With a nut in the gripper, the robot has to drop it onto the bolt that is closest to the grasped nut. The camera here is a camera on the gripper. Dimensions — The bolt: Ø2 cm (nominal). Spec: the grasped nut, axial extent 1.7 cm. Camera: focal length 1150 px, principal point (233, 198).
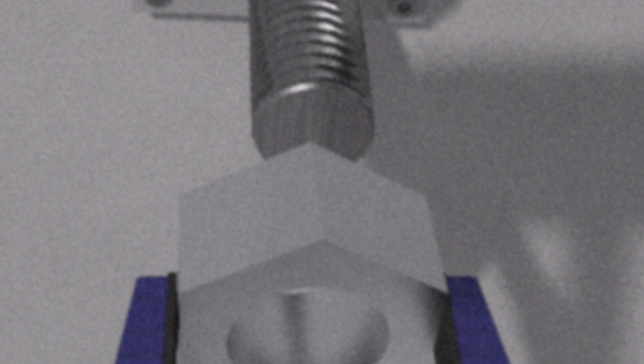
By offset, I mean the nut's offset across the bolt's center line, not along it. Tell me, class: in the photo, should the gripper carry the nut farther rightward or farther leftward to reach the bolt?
It should carry it farther rightward.
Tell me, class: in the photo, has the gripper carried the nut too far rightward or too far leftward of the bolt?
It has carried it too far leftward.
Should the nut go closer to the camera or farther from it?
Farther
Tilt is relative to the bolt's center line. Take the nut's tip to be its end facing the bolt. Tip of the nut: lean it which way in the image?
Right
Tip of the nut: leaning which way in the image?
Left
